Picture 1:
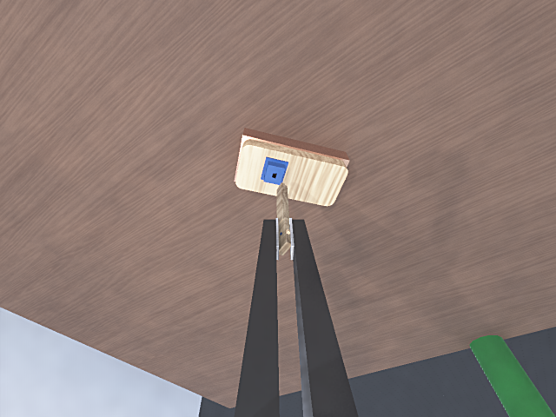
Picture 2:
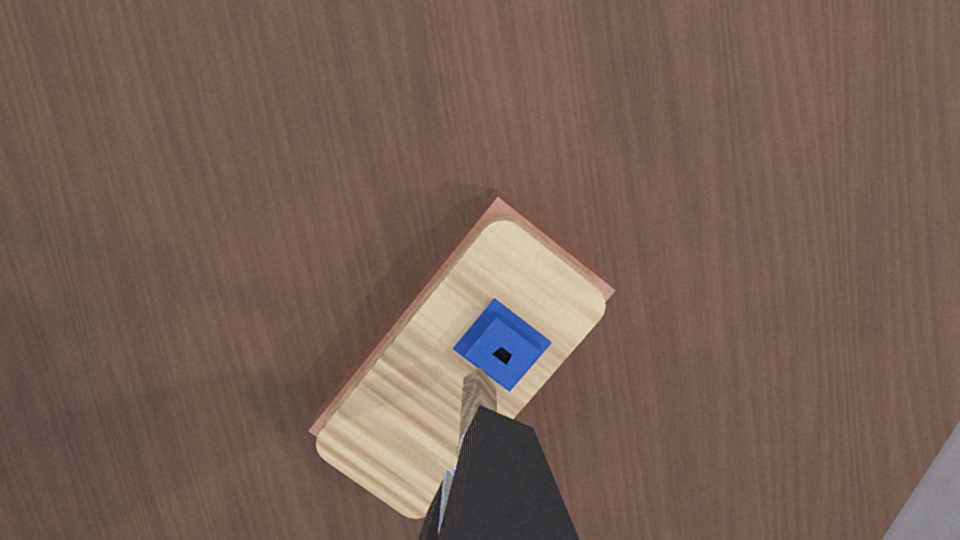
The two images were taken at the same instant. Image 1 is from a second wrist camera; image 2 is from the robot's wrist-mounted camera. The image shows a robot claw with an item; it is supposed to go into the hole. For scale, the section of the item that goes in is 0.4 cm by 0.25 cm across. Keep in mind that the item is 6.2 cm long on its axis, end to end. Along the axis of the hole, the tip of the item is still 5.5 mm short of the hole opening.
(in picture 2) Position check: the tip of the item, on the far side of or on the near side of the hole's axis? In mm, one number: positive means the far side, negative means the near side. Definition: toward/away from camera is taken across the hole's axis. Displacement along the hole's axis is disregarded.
2.8
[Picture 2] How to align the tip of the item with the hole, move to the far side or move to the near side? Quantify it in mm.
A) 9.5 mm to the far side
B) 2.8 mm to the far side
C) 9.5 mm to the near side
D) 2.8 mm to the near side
D
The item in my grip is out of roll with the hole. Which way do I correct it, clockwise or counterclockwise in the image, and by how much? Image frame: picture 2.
Counterclockwise, by 16°.
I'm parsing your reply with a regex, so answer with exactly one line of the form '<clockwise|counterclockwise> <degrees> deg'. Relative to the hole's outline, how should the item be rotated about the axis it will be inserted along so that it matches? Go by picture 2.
counterclockwise 16 deg
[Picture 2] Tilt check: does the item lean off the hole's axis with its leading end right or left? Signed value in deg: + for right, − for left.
0
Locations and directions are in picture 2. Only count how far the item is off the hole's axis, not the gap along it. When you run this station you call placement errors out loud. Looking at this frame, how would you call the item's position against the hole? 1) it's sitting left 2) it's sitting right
1
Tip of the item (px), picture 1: (281, 184)
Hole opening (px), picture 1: (274, 175)
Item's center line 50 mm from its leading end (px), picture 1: (283, 233)
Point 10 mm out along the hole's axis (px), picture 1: (274, 183)
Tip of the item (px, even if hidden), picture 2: (480, 375)
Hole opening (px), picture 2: (503, 355)
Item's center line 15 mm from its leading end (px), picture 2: (479, 401)
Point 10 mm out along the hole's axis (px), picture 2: (504, 370)
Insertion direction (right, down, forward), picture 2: [0.00, -0.24, 0.97]
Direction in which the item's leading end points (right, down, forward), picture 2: [0.01, -0.23, 0.97]
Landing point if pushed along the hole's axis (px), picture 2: (480, 367)
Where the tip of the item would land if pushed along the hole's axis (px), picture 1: (281, 180)
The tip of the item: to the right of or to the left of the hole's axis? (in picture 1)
Right
